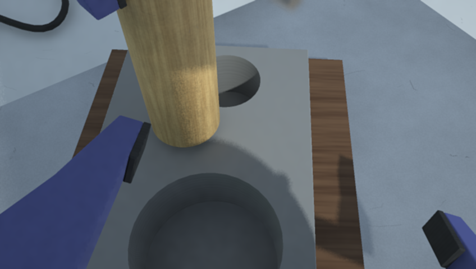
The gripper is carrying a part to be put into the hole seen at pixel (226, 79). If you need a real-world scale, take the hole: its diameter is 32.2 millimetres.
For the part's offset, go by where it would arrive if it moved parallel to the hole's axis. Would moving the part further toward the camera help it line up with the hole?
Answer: No

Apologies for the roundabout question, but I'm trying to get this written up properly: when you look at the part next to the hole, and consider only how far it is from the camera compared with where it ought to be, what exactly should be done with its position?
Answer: Move it farther from the camera

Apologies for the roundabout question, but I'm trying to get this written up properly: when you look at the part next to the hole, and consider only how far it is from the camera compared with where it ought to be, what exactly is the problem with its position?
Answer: It's too close to the camera

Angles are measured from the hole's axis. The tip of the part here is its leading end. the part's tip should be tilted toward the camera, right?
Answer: no

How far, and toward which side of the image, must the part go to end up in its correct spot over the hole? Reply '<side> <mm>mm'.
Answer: right 20mm

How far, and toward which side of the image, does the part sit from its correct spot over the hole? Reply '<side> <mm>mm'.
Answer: left 20mm

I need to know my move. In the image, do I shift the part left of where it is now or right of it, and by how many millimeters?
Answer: Right of it, 20 mm
